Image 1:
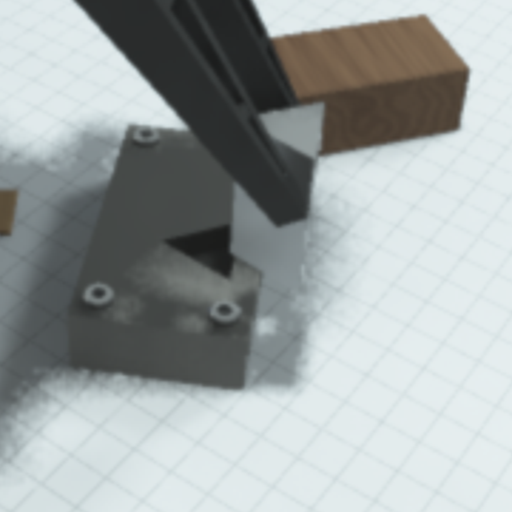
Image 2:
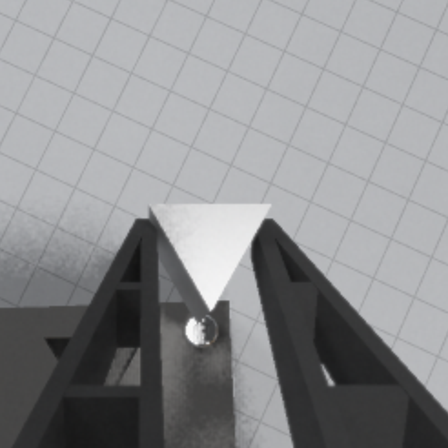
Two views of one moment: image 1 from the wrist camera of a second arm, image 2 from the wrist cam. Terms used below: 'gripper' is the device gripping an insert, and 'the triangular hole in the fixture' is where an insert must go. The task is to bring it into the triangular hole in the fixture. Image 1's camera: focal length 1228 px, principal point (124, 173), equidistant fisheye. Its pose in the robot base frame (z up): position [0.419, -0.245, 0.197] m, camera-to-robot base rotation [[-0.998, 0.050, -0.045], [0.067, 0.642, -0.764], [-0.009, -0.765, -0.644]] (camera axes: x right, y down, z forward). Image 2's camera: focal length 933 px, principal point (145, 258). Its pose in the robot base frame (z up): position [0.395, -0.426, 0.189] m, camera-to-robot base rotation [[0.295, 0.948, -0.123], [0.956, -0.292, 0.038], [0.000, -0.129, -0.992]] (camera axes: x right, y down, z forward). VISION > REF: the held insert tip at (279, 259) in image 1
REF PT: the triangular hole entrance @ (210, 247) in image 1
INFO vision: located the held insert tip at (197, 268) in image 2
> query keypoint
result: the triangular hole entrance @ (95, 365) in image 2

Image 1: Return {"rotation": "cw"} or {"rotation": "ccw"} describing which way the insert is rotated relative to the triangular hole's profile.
{"rotation": "cw"}
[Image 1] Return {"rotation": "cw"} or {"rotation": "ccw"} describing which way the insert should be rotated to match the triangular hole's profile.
{"rotation": "ccw"}
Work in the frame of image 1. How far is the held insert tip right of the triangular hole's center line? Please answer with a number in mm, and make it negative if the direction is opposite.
14
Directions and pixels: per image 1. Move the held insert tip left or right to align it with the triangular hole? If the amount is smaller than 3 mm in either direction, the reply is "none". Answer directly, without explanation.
left
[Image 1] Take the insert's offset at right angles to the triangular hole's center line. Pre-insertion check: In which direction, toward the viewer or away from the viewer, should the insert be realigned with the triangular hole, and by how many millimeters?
Away from the viewer, 20 mm
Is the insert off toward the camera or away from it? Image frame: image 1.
toward
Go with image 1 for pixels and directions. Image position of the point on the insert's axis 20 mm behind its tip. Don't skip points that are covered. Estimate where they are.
(287, 180)
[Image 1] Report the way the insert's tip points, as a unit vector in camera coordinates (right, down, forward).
[0.01, 0.76, 0.64]
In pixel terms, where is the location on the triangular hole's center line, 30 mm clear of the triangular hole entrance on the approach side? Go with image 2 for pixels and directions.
(84, 362)
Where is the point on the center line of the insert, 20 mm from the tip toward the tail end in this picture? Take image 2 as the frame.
(204, 251)
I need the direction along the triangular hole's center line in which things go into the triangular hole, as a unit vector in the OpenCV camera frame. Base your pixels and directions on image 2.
[0.00, 0.13, 0.99]
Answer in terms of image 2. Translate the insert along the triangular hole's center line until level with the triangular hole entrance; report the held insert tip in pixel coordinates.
(192, 278)
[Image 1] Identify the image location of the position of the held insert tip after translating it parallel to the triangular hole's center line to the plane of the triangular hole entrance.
(273, 318)
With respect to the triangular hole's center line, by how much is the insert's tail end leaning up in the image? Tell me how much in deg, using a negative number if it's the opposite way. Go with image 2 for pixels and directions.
0
